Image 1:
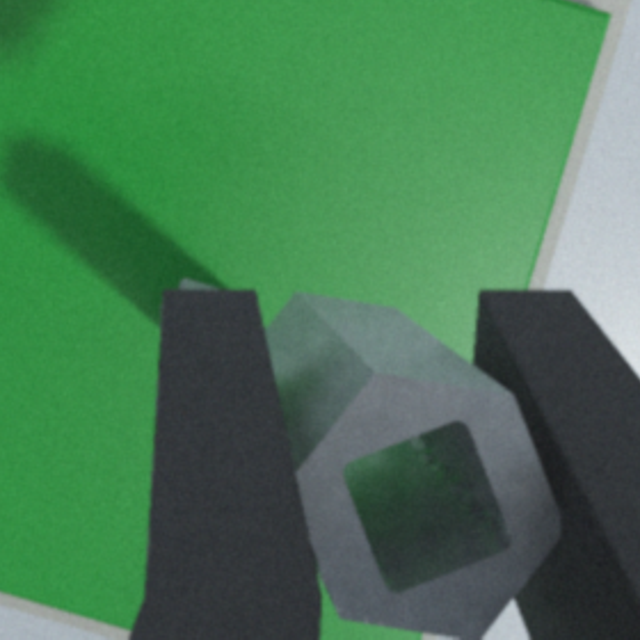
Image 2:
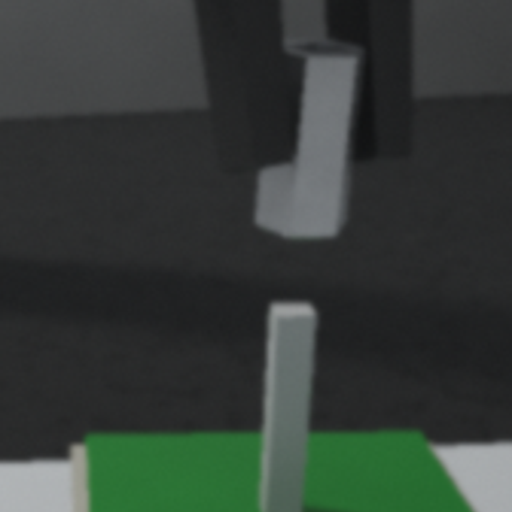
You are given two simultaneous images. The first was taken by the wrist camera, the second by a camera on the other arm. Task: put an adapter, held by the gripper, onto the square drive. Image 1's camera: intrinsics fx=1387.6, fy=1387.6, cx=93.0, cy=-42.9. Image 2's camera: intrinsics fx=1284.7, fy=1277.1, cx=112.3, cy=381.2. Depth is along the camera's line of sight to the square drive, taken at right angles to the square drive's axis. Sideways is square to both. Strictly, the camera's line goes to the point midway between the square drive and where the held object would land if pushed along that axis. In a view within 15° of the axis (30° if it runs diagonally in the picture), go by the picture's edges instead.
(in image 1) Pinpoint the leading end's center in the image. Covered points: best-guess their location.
(332, 387)
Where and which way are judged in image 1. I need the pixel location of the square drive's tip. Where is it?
(239, 436)
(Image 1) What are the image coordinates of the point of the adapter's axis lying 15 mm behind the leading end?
(378, 445)
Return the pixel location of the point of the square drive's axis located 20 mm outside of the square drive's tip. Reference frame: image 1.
(272, 543)
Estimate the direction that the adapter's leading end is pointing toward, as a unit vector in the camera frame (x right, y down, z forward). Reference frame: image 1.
[-0.01, 0.08, 1.00]
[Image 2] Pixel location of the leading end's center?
(300, 224)
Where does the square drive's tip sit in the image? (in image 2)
(292, 309)
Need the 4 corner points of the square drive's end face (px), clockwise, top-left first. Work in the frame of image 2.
(270, 304), (308, 303), (316, 315), (276, 315)
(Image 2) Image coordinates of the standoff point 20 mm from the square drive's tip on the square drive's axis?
(300, 188)
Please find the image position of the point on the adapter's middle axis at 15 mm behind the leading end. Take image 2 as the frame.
(310, 126)
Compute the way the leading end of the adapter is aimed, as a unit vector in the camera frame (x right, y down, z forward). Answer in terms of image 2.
[-0.03, 0.90, 0.44]
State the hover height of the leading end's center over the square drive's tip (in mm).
16.7 mm
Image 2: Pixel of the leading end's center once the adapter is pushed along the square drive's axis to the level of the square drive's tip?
(293, 329)
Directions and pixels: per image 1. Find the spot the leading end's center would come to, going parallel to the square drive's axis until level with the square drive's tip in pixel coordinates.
(295, 320)
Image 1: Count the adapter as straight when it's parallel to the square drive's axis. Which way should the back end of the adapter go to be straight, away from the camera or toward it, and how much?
Away from the camera, 5 degrees.
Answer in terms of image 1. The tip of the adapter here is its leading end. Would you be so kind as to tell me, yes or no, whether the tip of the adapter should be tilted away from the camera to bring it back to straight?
No
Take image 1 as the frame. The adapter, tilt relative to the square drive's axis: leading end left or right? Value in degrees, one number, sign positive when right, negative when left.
-2
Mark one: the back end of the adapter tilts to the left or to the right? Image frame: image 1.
right
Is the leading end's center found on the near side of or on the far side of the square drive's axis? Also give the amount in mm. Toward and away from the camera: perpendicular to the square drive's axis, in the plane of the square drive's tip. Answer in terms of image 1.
Near side, 6.9 mm
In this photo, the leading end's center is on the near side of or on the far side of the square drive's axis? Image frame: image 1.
Near side
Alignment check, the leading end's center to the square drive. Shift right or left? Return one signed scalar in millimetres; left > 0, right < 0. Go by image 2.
0.3
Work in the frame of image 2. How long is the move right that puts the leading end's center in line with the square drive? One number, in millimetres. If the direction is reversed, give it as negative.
-0.3
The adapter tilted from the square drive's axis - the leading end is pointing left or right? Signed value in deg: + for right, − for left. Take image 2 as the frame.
-2
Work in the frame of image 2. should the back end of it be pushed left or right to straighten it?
left
